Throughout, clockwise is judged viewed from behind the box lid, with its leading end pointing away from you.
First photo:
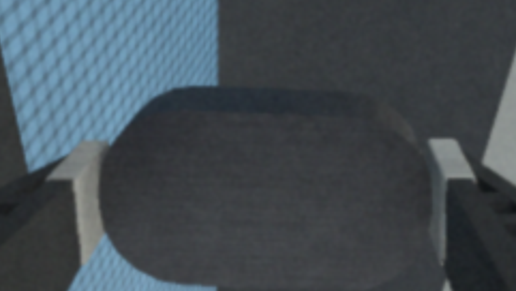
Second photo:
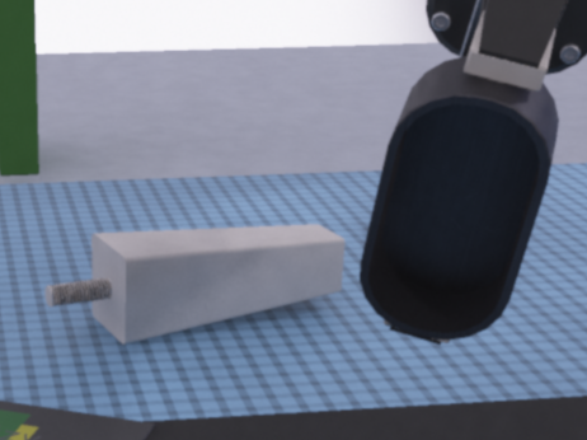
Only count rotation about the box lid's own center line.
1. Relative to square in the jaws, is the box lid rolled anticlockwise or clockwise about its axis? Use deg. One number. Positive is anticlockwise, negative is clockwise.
-2.6
